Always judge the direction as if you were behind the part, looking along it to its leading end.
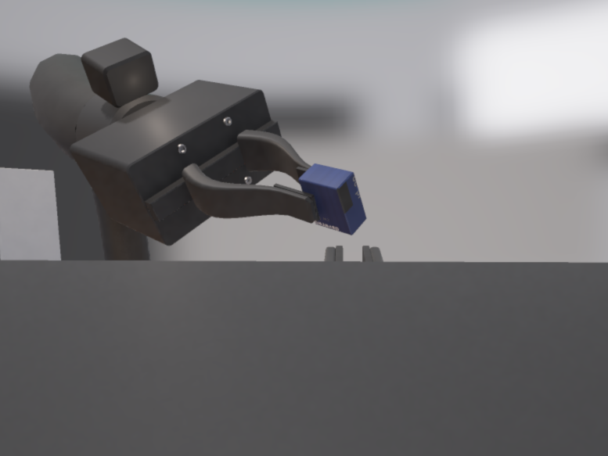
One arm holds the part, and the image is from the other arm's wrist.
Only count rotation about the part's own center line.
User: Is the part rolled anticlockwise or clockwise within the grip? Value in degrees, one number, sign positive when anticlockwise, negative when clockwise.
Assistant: -7
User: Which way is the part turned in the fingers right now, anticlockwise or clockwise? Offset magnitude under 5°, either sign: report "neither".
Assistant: Clockwise
